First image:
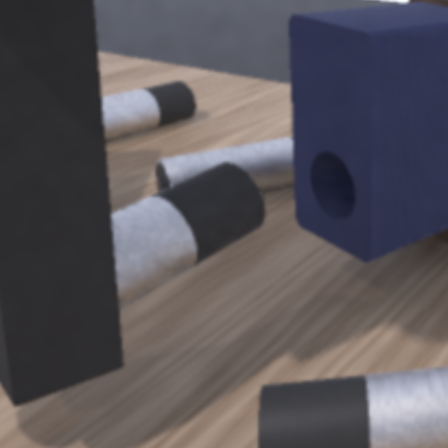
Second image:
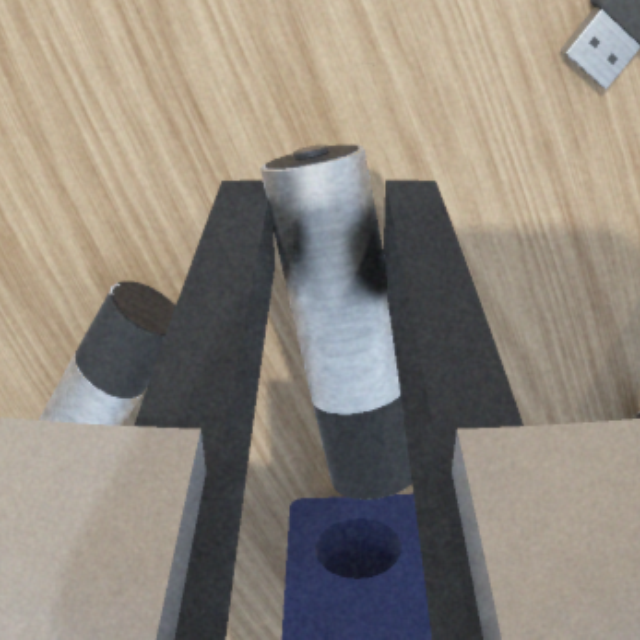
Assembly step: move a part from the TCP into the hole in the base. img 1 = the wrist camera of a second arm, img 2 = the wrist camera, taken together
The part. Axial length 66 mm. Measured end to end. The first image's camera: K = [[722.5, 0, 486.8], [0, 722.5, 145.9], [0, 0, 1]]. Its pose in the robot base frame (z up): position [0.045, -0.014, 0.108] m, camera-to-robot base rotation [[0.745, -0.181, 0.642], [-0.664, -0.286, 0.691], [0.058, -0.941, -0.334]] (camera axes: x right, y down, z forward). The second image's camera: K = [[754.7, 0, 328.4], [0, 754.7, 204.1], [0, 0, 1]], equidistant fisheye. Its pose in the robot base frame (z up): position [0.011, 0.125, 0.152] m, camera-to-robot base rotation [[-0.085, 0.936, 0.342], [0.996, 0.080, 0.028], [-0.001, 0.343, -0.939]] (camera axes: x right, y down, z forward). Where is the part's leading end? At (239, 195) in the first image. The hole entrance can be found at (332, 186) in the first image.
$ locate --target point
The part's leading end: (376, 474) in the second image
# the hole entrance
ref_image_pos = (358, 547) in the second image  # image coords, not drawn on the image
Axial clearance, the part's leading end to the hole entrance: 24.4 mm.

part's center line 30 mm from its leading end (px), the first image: (126, 256)
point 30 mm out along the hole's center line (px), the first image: (228, 219)
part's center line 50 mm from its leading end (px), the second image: (328, 238)
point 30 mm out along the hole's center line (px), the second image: (355, 444)
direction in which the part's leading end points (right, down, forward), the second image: [0.19, 0.96, 0.21]
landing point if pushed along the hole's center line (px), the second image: (377, 556)
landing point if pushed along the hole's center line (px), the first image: (322, 171)
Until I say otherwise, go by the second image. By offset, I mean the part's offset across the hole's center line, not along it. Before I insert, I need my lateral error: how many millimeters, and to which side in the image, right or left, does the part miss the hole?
4.1 mm, right
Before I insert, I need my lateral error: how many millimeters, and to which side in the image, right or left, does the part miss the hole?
4.1 mm, right
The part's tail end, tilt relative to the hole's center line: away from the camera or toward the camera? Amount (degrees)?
away, 7°
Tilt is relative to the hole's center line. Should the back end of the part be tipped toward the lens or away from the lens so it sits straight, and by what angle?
Toward the lens, 7°
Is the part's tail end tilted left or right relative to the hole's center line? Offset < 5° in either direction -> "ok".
left
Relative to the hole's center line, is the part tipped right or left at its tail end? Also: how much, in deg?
left, 9°
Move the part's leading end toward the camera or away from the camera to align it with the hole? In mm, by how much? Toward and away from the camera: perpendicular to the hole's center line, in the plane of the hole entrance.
away, 2.9 mm
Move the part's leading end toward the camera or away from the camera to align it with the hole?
away
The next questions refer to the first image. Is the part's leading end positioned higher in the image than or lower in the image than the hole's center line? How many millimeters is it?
higher, 4.5 mm
